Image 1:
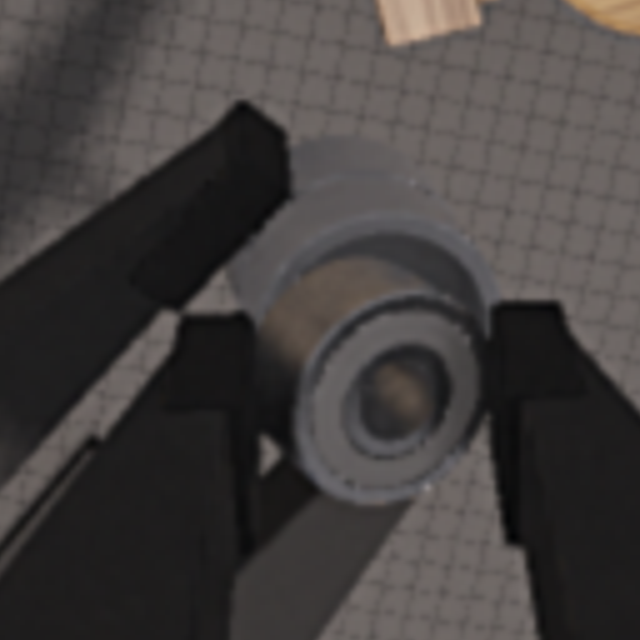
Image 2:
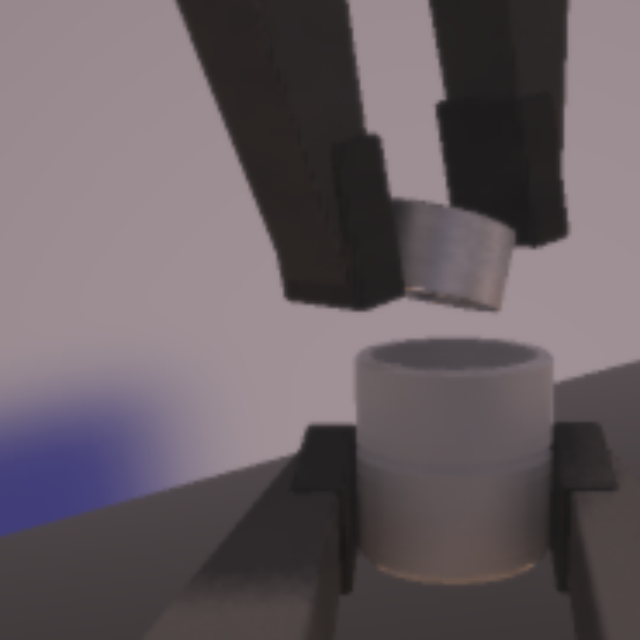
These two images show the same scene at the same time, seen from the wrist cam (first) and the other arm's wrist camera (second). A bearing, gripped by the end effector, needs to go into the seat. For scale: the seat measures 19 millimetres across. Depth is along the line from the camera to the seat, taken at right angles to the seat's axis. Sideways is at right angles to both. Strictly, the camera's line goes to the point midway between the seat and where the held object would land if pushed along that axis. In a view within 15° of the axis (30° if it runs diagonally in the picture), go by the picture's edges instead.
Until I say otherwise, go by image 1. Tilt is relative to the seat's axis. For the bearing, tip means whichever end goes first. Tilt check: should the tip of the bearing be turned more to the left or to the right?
right

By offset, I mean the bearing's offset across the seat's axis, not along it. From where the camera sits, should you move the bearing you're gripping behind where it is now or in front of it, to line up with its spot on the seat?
Behind

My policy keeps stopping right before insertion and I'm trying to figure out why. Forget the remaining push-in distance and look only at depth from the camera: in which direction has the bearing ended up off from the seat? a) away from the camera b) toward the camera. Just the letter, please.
b
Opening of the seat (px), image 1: (382, 333)
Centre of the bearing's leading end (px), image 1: (345, 362)
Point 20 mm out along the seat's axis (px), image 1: (434, 434)
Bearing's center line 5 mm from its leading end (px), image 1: (374, 383)
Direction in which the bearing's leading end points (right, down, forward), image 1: [-0.47, -0.36, 0.80]
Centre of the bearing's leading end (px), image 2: (417, 294)
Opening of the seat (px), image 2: (454, 353)
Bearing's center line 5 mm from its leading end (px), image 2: (427, 250)
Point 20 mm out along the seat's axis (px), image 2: (454, 176)
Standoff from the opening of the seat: 7.1 mm
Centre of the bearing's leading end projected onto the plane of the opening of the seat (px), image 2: (418, 357)
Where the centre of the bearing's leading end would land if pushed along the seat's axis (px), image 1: (330, 329)

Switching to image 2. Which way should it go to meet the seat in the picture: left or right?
Right

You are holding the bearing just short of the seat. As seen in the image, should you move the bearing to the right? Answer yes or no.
Yes
